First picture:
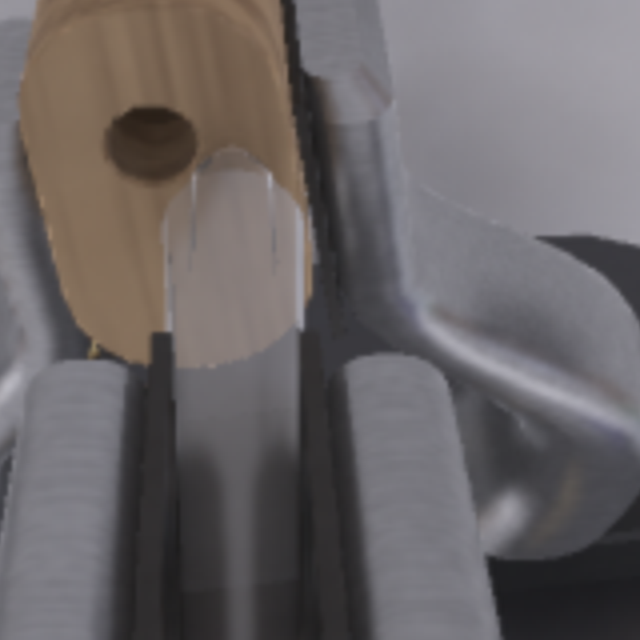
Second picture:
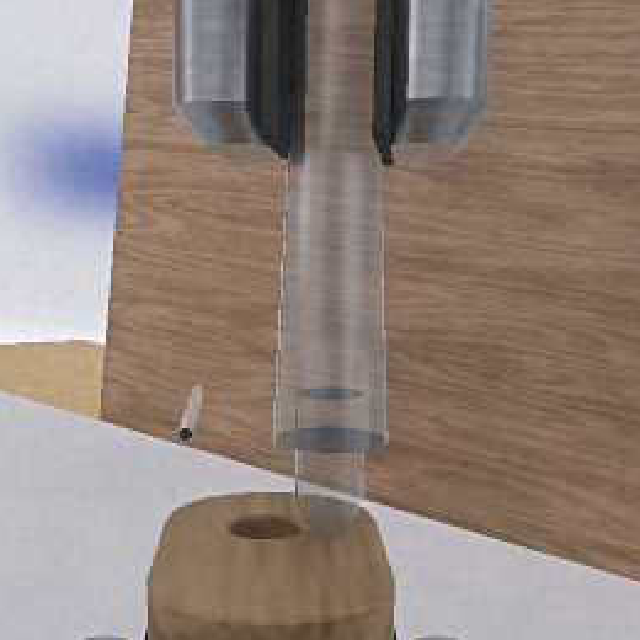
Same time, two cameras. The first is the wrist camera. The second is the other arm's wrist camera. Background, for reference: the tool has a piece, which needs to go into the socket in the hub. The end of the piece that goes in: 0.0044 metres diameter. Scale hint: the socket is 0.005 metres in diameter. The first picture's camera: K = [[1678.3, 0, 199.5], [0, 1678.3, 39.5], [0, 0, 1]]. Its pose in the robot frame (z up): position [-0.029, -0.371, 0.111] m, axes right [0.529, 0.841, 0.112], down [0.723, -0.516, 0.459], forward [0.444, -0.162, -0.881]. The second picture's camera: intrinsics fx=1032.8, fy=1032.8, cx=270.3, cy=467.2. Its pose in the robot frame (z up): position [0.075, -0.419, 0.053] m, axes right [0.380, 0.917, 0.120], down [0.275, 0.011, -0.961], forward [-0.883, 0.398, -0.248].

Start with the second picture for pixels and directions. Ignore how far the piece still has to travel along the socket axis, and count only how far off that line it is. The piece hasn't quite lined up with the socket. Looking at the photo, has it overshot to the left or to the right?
It has overshot to the right.

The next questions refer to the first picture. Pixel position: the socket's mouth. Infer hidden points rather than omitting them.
[151, 146]

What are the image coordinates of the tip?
[231, 162]

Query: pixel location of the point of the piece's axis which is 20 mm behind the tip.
[236, 407]

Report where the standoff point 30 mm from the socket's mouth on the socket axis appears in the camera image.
[128, 556]

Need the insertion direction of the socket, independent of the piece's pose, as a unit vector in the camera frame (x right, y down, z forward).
[0.01, -0.48, 0.88]

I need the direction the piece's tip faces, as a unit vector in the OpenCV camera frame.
[0.01, -0.48, 0.88]

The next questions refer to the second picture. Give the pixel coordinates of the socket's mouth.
[265, 526]

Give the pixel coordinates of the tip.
[328, 533]

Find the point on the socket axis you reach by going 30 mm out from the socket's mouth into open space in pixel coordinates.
[264, 51]

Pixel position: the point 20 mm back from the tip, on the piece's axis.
[333, 220]

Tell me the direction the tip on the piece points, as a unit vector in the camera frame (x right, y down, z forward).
[0.00, 0.97, 0.25]

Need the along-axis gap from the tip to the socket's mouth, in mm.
0.1

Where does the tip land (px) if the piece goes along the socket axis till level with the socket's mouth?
[328, 534]

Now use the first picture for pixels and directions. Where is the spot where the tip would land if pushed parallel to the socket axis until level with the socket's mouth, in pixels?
[231, 161]
